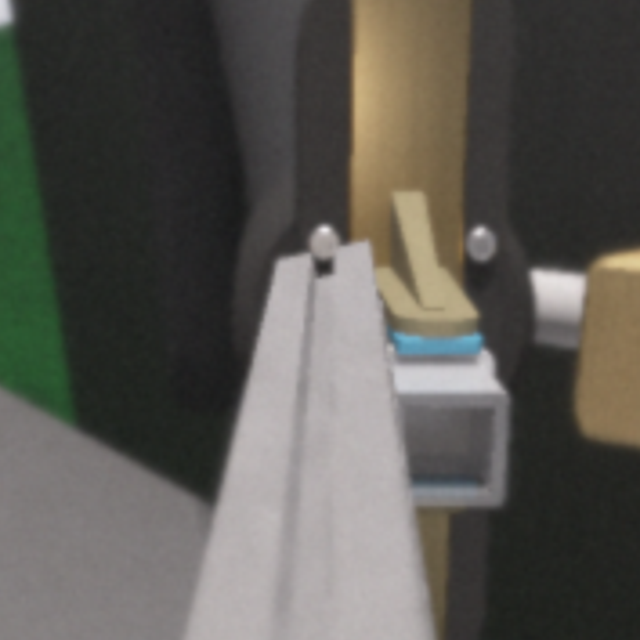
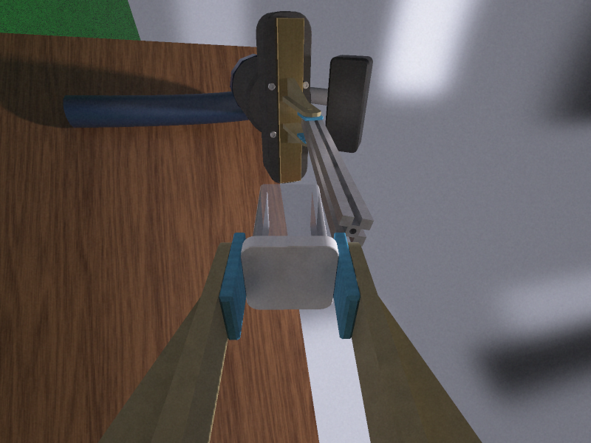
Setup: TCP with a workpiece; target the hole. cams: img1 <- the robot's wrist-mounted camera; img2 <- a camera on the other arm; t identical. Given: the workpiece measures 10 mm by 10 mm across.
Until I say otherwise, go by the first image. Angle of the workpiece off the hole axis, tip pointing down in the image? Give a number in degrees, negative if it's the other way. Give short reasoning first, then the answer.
Tip at (332, 296)
50 mm back along its center line: (331, 412)
If it were straight, that would be at (364, 386)
The difference has a component of 26.5 px down in the image
At about 12.9 px/mm, that's 26.5 / 12.9 = 2.1 mm
Its rear end leans asin(2.1 / 50) = 2° that way, so its tip points up in the image
So: -2
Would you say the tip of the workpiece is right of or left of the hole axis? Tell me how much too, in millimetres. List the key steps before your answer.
Tip at (332, 296), hole at (448, 449)
Gap along the axis ≈ 9.2 mm
Pushed straight in, it lands at (329, 285)
Its miss has a component of 121.6 px left
Scale that way ≈ 8.47 px/mm
Offset = 121.6 / 8.47 = 14.4 mm
So: Left, 14.4 mm
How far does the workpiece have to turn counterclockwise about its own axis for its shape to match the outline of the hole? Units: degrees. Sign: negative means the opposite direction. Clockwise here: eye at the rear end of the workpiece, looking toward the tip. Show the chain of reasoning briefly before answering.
Across its tip, its midline runs from (288, 305) to (377, 286)
Matched to the hole, that would run from (287, 295) to (378, 296)
So it's rolled about 13° counterclockwise
So: -13
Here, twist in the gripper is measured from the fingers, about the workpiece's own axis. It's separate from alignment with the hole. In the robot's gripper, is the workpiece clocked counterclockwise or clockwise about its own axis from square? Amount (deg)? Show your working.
Across its tip, its midline runs from (288, 305) to (377, 286)
Square in the fingers, that would run from (287, 295) to (378, 296)
So it's rolled about 13° counterclockwise
So: Counterclockwise, 13°
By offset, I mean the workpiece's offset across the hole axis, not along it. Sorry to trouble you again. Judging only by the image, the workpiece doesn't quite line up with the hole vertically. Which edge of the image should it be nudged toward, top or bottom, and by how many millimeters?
Bottom, 19.6 mm
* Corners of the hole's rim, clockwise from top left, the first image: (405, 405), (495, 406), (490, 493), (402, 493)
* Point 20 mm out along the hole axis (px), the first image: (471, 494)
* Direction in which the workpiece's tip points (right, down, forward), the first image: [0.00, -0.38, 0.92]
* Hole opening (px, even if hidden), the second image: (289, 208)
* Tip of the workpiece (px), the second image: (352, 231)
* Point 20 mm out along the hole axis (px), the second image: (289, 172)
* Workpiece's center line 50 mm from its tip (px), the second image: (328, 166)
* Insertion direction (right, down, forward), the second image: [0.02, 0.60, -0.80]
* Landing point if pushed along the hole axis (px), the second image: (358, 251)
